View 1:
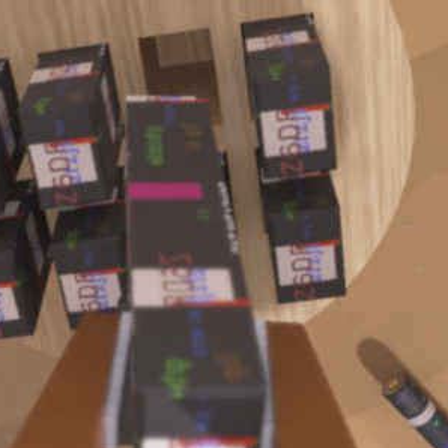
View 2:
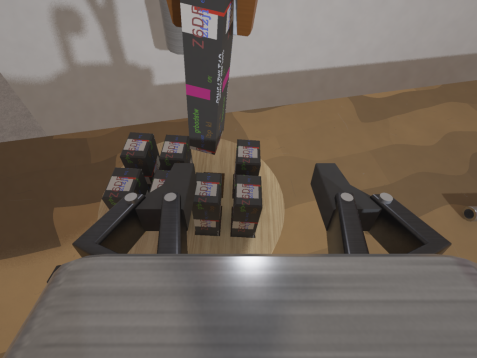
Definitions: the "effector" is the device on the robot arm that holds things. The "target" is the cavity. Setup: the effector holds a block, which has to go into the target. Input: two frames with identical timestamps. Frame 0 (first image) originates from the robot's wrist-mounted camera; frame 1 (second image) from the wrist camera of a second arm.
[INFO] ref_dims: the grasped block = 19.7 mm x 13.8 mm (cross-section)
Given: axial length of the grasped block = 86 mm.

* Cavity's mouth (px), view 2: (212, 184)
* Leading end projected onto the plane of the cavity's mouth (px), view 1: (168, 78)
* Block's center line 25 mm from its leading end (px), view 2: (208, 104)
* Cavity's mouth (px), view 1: (181, 82)
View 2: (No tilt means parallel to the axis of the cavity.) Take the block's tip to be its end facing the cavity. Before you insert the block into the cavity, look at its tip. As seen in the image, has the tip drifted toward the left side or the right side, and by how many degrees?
The left side, 2.9 degrees
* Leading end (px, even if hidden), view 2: (207, 140)
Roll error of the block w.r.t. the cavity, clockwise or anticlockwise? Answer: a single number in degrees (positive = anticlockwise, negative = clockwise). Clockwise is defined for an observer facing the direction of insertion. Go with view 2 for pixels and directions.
-10.4
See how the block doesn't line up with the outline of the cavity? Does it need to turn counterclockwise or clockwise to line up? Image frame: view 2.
counterclockwise
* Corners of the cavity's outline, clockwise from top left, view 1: (137, 38), (210, 27), (223, 124), (153, 134)
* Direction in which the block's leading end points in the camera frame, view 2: [-0.12, 0.55, 0.83]
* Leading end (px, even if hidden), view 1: (164, 147)
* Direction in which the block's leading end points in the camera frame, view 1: [-0.06, -0.57, 0.82]
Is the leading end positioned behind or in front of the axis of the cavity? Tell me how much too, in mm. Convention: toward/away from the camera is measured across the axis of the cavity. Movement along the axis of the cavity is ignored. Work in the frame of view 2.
1.5 mm behind
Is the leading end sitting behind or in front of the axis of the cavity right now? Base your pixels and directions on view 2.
Behind
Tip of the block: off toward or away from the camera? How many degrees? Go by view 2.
Away, 3.5°
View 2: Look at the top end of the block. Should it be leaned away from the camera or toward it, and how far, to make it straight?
Away from the camera, 3.5 degrees
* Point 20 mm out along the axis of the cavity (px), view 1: (180, 113)
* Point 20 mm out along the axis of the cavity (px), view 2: (212, 166)
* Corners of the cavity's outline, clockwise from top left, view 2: (203, 172), (224, 173), (223, 198), (200, 196)
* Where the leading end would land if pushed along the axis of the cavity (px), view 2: (209, 182)
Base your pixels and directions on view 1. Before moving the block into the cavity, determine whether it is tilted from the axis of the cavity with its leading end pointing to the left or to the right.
Left
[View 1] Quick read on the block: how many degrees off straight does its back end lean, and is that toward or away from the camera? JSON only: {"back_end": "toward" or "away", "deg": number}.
{"back_end": "away", "deg": 2.4}
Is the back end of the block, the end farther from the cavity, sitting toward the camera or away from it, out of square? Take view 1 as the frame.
Away from it
